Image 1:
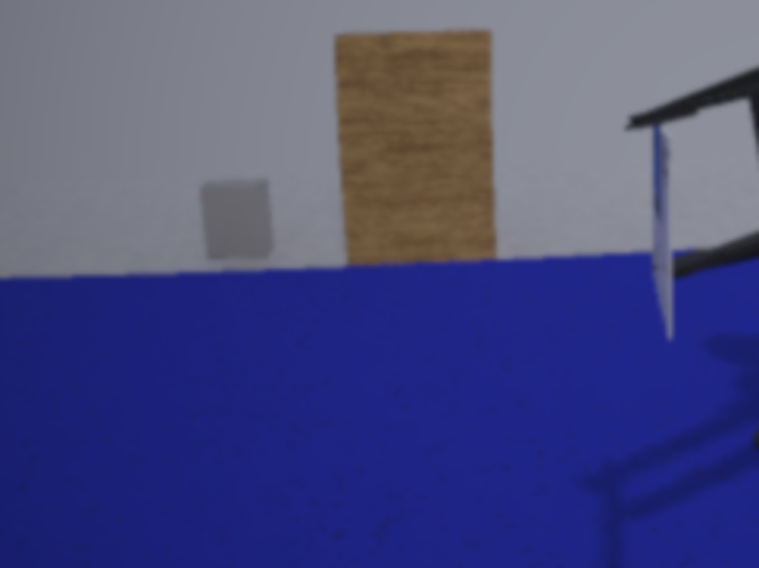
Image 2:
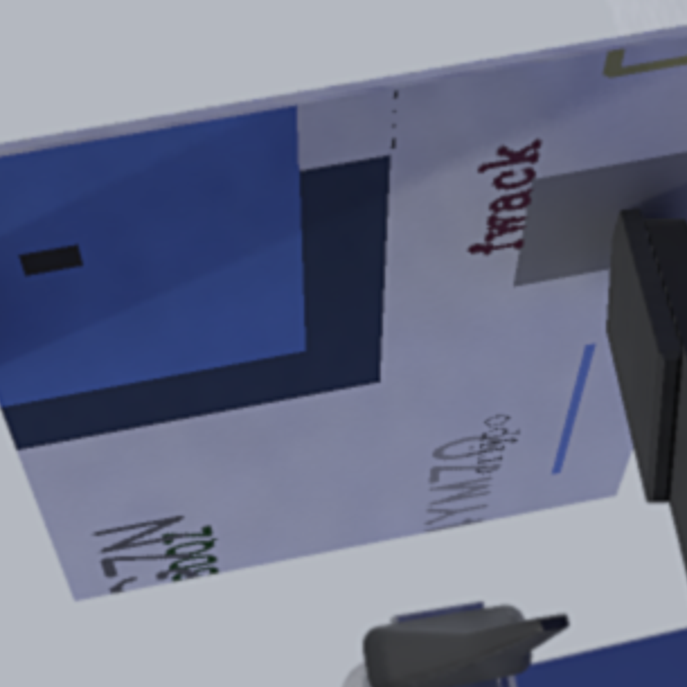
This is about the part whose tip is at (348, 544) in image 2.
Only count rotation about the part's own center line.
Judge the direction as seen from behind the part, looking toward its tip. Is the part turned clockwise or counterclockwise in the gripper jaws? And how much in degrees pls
Counterclockwise, 11°

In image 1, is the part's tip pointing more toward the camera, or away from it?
Toward

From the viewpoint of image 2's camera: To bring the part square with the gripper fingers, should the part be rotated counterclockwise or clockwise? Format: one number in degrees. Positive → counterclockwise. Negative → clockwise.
-11
